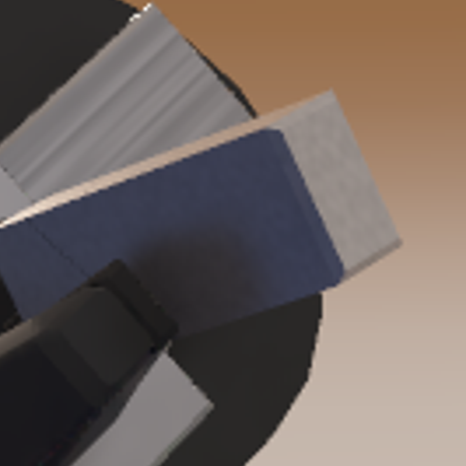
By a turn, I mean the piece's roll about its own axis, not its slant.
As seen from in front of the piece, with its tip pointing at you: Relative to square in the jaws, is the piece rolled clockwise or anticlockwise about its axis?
Clockwise
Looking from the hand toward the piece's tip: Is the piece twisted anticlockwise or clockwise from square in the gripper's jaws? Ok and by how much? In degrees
12° anticlockwise
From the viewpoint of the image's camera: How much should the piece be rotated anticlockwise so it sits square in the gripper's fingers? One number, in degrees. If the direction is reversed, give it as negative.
12
